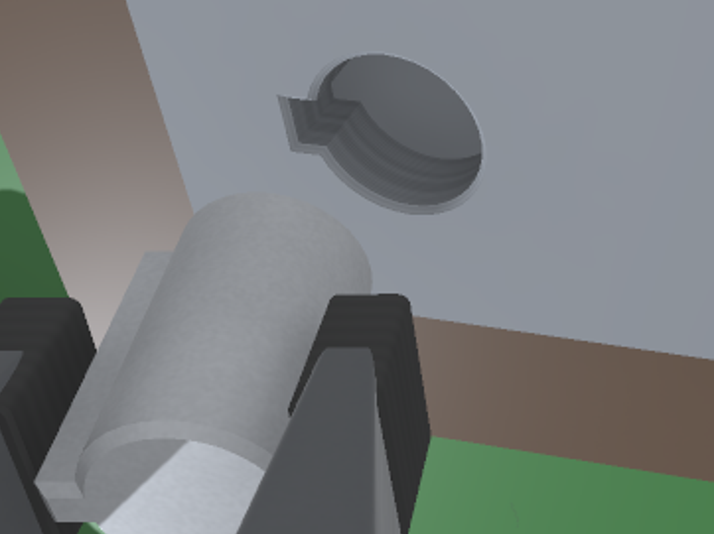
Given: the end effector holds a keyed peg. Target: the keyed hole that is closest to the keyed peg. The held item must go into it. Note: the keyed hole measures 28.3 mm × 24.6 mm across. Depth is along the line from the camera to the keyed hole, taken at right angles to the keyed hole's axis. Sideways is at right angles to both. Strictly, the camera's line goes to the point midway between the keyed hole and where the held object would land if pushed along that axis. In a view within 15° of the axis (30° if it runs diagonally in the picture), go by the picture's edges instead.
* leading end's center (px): (278, 263)
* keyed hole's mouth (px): (395, 137)
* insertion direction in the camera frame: [0.23, -0.66, 0.71]
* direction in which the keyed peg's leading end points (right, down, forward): [0.00, -0.68, 0.73]
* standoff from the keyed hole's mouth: 30.9 mm
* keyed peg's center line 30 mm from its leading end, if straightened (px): (154, 434)
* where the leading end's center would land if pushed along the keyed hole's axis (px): (376, 129)

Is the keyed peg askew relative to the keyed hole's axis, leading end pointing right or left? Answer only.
left

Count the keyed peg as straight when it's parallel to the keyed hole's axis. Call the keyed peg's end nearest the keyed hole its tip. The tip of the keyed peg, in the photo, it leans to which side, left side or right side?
left

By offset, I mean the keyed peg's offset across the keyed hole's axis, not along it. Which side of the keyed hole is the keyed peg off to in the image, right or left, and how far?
Left, 2.7 mm

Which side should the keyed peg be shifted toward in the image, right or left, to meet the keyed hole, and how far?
Right, 2.7 mm

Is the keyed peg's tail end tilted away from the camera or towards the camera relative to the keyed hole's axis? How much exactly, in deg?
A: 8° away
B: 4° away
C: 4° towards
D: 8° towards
D

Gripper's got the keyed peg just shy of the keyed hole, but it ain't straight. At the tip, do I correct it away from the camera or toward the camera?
Toward
